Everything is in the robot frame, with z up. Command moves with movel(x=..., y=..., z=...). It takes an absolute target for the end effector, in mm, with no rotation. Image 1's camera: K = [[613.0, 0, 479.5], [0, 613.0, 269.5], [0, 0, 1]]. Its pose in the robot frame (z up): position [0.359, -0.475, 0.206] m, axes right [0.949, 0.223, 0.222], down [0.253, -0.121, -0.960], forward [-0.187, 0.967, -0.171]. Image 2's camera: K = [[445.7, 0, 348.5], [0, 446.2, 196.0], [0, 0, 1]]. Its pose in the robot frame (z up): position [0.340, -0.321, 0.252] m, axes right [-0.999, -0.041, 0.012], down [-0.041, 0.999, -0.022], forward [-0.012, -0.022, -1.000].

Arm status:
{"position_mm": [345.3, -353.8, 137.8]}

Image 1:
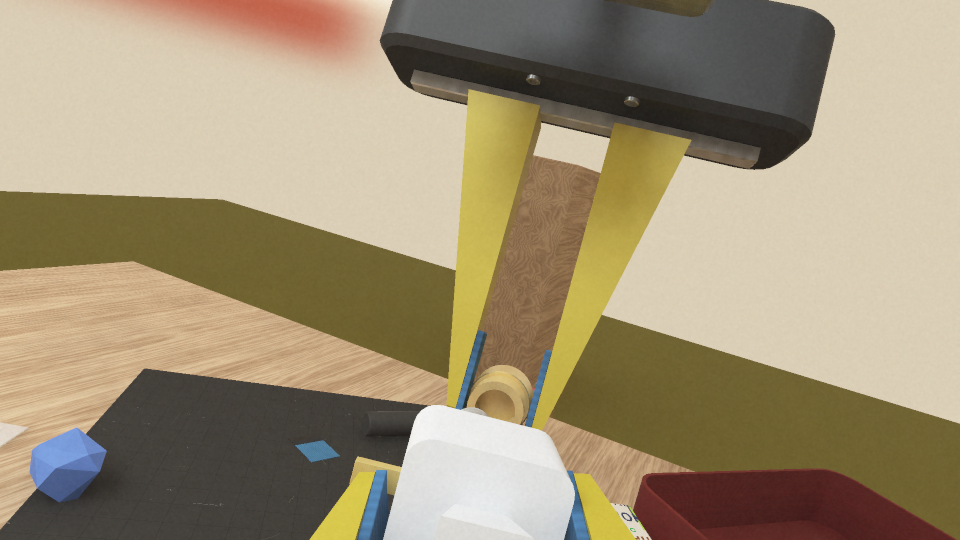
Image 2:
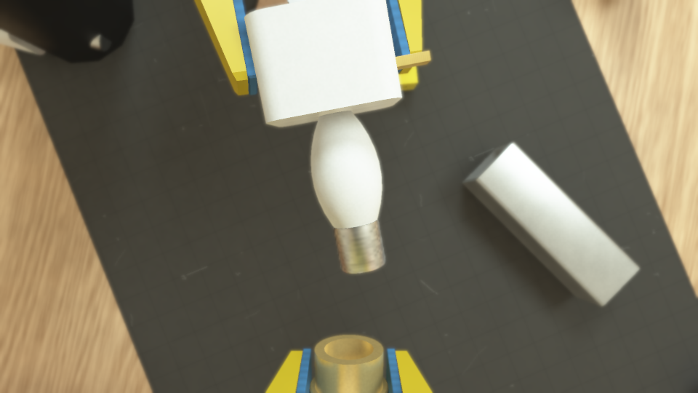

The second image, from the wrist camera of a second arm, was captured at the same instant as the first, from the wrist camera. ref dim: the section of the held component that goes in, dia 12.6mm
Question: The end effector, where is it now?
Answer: [345.3, -353.8, 137.8]
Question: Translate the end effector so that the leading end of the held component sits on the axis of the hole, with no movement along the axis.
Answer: movel(x=349.3, y=-353.5, z=138.5)
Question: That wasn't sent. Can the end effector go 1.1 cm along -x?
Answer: movel(x=334.3, y=-353.8, z=137.8)
